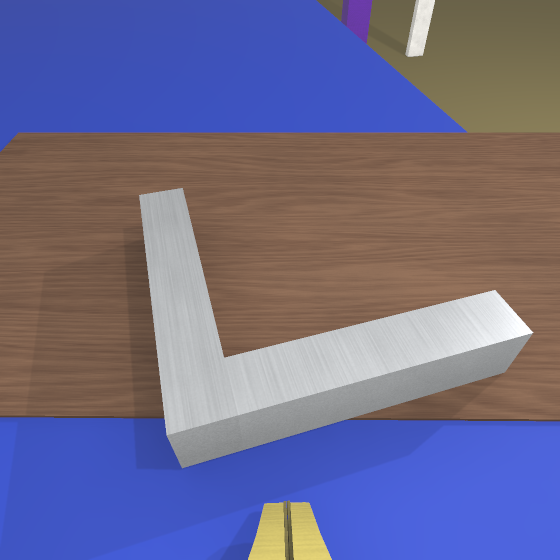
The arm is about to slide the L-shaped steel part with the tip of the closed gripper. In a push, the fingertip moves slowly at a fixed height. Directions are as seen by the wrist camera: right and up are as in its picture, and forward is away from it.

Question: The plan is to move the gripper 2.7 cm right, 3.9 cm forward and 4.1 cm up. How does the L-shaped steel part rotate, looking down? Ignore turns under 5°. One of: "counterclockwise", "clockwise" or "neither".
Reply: counterclockwise
